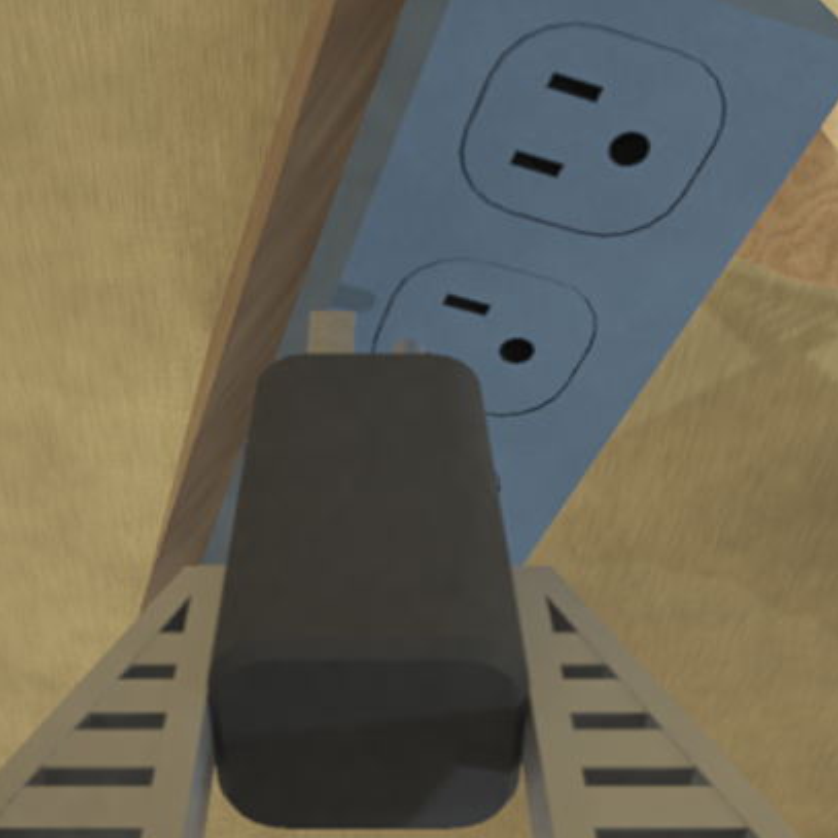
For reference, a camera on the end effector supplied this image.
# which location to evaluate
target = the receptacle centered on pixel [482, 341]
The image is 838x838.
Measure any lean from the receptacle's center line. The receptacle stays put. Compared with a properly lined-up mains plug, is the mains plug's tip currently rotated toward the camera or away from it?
The tip is rotated 6° away from the camera.

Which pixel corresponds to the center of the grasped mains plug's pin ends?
(368, 349)

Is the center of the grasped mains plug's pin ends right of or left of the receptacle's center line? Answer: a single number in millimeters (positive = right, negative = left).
-17

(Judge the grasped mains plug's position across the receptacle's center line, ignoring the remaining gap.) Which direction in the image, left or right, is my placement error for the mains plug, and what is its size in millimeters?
Left, 17 mm

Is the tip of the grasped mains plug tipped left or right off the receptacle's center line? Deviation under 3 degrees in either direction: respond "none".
none

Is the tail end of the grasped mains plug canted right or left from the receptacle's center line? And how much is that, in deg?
Right, 2 degrees

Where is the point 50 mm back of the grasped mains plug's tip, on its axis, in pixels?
(368, 658)

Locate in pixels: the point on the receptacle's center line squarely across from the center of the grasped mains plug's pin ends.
(486, 386)

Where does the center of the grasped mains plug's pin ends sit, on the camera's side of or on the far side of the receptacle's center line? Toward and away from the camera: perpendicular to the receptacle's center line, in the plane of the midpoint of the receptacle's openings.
Camera's side

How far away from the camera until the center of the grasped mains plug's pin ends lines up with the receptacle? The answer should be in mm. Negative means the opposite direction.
+8

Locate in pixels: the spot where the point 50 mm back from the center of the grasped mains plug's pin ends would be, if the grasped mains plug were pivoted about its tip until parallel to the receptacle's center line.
(350, 692)

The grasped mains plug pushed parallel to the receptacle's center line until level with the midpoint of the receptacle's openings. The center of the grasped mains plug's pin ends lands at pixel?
(370, 305)

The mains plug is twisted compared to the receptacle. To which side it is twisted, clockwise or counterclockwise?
Counterclockwise
